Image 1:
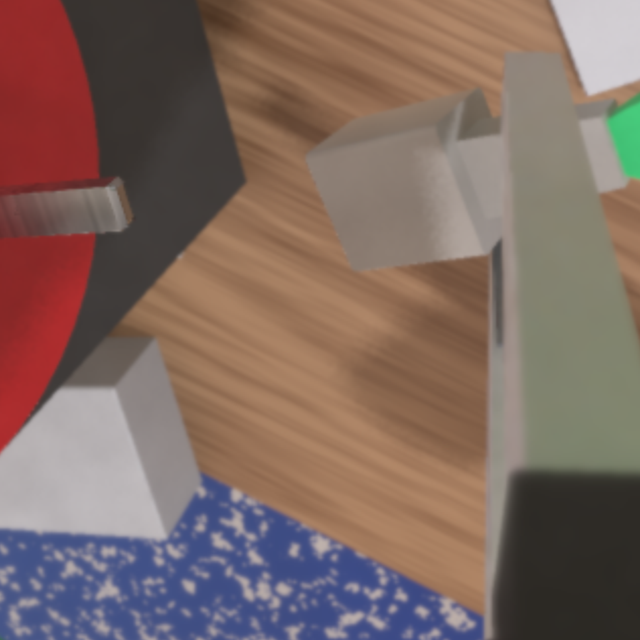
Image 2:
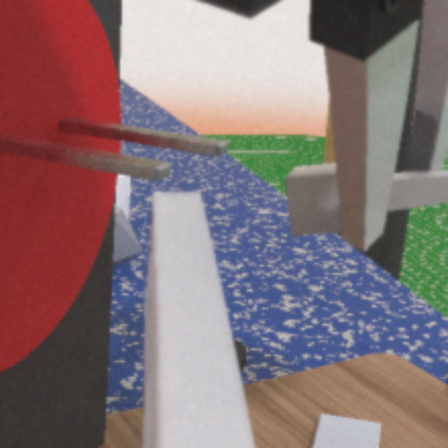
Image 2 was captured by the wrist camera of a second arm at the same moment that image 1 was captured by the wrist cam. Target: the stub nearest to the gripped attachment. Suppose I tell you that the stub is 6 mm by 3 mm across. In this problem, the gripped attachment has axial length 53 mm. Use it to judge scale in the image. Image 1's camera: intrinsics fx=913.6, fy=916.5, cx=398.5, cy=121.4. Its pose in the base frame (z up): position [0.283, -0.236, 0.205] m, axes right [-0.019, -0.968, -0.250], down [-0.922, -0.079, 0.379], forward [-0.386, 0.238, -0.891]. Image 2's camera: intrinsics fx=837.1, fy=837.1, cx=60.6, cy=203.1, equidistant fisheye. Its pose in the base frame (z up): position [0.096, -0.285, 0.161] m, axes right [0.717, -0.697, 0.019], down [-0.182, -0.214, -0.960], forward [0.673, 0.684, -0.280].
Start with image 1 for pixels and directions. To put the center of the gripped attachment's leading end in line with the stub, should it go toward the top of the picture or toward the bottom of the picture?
Up

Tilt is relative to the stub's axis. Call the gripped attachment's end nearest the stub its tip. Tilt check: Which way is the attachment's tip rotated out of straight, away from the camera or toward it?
The tip is rotated 17° away from the camera.

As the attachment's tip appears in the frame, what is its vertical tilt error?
Tip tilted down

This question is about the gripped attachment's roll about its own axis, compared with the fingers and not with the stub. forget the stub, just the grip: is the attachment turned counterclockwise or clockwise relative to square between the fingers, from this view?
clockwise

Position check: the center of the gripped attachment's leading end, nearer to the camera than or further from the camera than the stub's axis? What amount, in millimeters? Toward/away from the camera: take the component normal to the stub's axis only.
1.0 mm further

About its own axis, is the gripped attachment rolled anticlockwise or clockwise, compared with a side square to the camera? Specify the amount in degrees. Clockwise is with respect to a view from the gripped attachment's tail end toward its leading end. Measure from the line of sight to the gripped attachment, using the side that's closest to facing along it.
19° anticlockwise
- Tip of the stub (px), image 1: (124, 203)
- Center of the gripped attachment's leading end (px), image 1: (353, 193)
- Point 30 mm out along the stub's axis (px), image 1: (354, 186)
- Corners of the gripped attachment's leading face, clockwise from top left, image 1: (301, 156), (355, 116), (399, 226), (351, 274)
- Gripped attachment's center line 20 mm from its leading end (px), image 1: (508, 163)
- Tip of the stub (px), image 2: (165, 172)
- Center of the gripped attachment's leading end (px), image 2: (293, 200)
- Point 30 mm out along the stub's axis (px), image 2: (298, 196)
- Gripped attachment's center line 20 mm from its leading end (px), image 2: (393, 191)
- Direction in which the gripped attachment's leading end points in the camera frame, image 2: [-0.90, 0.09, 0.42]
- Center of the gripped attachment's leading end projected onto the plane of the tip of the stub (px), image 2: (162, 176)
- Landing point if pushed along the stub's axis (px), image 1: (130, 209)

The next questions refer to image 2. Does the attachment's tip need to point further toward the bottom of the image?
No

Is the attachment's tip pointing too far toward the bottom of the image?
Yes
